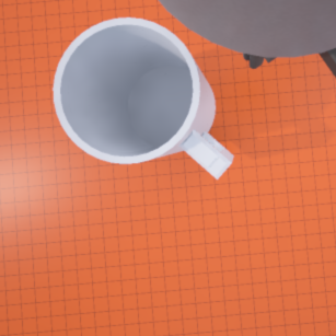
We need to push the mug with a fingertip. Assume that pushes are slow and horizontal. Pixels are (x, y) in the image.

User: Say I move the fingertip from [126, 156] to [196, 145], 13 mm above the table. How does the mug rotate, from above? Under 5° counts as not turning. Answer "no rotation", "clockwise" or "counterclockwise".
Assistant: counterclockwise
